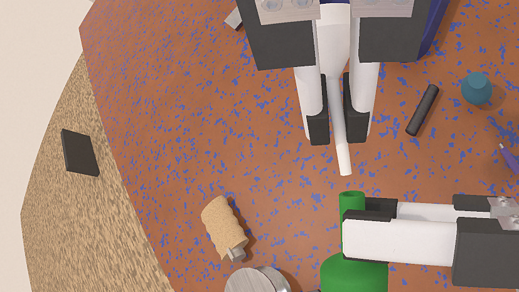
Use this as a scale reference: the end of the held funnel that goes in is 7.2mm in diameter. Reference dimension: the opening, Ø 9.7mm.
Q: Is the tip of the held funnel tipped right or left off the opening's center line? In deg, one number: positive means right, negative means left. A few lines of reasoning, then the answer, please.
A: Tip at x=346, y=174
50 mm back along its center line: x=330, y=74
If it were straight, that would be at x=339, y=73
The difference has a component of 9.3 px left
At about 2.06 px/mm, that's 9.3 / 2.06 = 4.5 mm
Its rear end leans asin(4.5 / 50) = 5° that way, so its tip points right
Final answer: 5
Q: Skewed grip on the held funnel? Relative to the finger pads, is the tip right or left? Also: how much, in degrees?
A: 5° right
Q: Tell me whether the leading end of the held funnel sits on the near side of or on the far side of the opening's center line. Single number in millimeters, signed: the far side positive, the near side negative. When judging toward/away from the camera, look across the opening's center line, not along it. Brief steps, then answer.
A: Tip at x=346, y=174, opening at x=351, y=193
Gap along the axis ≈ 12.0 mm
Pushed straight in, it lands at x=347, y=196
Its miss has a component of 3.1 px to the near side
Scale that way ≈ 0.52 px/mm
Offset = 3.1 / 0.52 = 6.0 mm
Final answer: -6.0
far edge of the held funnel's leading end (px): x=346, y=172
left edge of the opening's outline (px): x=342, y=194
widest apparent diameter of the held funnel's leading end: 11 px
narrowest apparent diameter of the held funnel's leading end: 3 px
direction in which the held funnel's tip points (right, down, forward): [0.17, 0.96, 0.24]
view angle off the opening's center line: 74°
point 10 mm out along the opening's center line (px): x=350, y=175
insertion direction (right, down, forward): [0.07, 0.97, 0.23]
